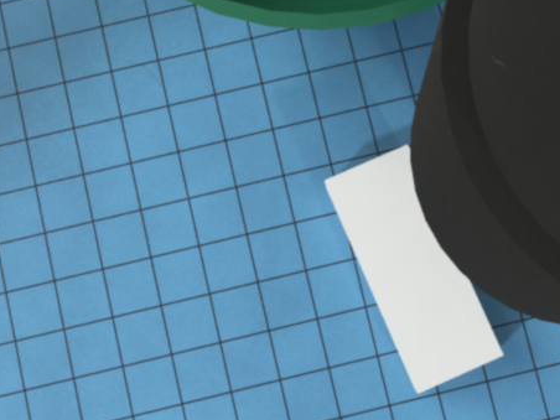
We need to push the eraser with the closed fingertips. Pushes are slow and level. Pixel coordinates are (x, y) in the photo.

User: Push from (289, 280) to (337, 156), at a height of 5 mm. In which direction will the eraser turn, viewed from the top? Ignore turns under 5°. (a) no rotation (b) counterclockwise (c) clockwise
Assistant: c
